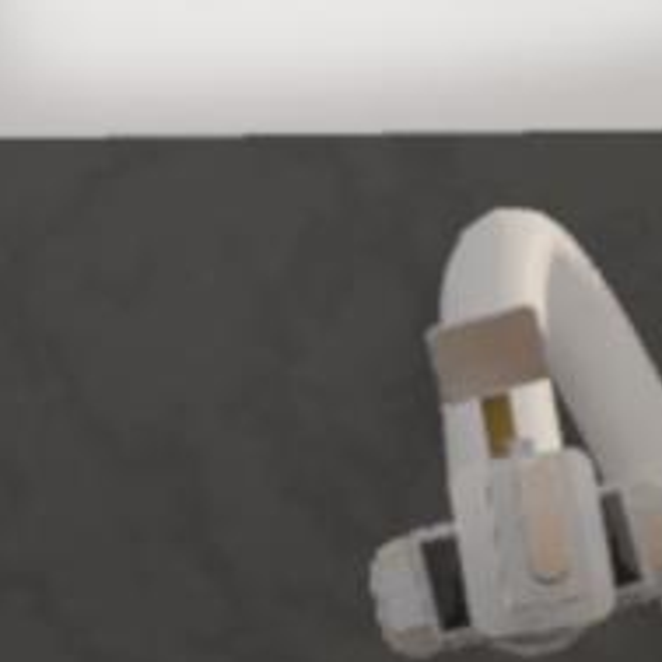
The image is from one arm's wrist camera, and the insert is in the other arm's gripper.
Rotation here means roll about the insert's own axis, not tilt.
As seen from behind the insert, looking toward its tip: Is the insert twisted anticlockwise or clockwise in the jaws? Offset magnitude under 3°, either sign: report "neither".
Anticlockwise

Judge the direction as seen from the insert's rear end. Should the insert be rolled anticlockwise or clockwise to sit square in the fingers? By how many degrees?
5.2° clockwise

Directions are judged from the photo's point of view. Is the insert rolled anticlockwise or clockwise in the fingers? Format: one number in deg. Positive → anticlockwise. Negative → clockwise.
-5.2
